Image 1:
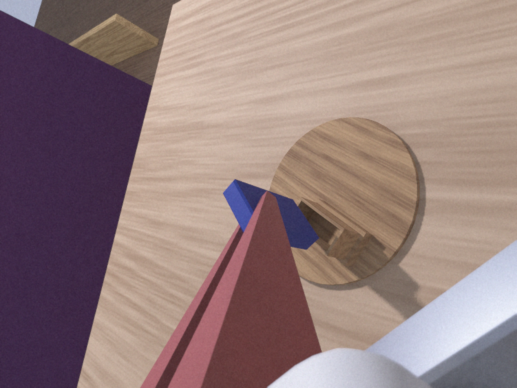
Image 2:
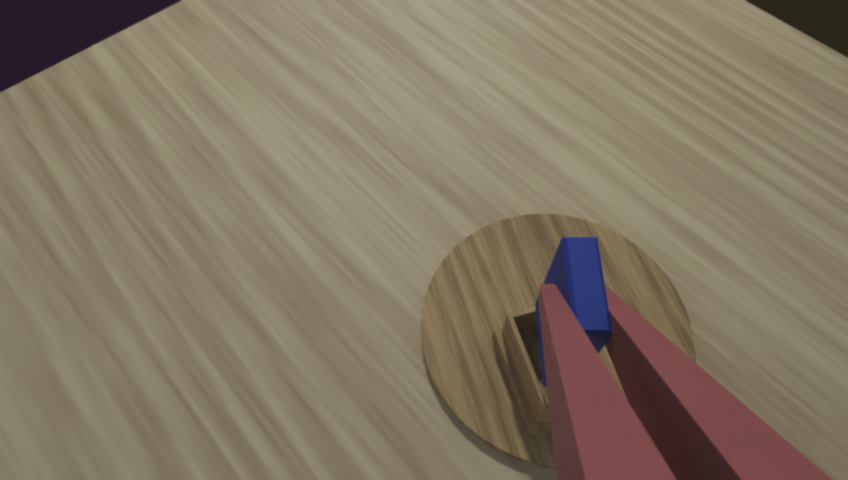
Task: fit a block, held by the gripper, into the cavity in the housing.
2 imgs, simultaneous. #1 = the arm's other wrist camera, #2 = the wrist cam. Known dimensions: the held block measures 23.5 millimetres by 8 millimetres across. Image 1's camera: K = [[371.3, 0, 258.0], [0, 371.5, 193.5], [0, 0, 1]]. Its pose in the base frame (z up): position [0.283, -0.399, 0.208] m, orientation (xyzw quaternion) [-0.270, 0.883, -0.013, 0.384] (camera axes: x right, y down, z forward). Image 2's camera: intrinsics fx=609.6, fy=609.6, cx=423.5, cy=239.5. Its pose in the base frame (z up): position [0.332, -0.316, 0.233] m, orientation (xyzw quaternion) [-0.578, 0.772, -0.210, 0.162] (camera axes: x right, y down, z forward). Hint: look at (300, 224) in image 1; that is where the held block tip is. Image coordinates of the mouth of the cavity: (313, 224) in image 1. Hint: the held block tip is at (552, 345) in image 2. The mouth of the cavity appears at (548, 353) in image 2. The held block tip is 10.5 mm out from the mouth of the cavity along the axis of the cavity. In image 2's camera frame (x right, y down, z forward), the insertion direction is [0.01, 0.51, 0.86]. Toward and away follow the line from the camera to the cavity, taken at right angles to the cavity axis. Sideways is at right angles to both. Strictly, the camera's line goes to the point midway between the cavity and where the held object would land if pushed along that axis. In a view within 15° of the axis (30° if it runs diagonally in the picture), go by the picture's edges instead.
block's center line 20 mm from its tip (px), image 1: (272, 216)
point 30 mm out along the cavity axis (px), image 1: (272, 212)
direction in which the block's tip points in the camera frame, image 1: [0.65, 0.22, 0.72]
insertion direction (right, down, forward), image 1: [0.67, 0.23, 0.71]
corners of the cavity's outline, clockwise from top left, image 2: (512, 317), (549, 307), (586, 392), (547, 403)
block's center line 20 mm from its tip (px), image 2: (567, 317)
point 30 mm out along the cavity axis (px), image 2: (568, 310)
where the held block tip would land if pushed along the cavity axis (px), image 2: (546, 358)
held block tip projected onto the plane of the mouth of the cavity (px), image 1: (313, 228)
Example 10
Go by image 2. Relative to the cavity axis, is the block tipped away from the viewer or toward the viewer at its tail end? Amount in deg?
toward, 1°
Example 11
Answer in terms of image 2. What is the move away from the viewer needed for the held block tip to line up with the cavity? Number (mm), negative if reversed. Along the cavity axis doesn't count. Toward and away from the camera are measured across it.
1.6
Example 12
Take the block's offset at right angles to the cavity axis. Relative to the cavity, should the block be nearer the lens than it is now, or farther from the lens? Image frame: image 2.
Farther
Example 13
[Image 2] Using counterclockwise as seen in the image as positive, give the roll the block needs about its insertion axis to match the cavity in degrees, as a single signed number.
16
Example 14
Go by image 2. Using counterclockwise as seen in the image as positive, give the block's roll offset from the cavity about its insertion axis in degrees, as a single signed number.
-16
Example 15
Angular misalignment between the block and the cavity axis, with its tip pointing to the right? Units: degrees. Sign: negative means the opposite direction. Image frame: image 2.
-1
